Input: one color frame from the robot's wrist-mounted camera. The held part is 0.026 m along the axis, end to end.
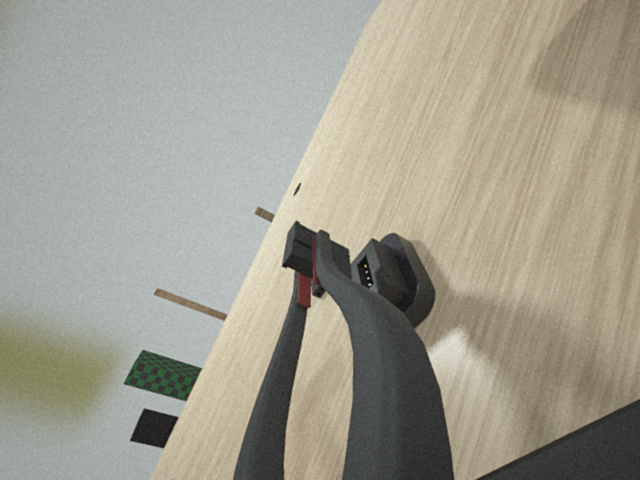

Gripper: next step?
Turn the held part 4 degrees counterclockwise, as seen from its tail end. Move the held part 1.9 mm up in the image and 5.6 mm away from the camera. Then guide it straight in.

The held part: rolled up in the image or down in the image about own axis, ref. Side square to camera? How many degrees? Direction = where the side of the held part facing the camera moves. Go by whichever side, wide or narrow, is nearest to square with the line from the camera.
36 degrees down

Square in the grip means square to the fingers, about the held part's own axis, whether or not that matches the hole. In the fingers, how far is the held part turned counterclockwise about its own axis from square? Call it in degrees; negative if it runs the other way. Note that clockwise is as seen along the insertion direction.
-4

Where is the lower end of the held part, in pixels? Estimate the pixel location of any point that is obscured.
(346, 269)

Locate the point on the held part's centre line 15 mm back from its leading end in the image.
(314, 254)

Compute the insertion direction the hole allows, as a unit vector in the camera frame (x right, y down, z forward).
[0.85, 0.43, 0.30]

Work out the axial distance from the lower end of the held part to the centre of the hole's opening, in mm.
11.1

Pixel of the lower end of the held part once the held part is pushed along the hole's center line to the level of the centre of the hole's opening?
(368, 280)

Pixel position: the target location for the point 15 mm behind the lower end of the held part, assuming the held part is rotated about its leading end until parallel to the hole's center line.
(314, 254)
